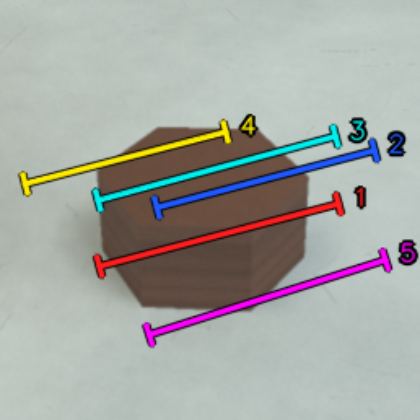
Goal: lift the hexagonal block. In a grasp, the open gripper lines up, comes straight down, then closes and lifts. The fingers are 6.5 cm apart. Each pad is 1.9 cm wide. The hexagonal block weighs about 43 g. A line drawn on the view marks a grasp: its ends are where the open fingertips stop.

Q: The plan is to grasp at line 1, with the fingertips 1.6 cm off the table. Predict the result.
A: It's held firmly, and lifts cleanly.
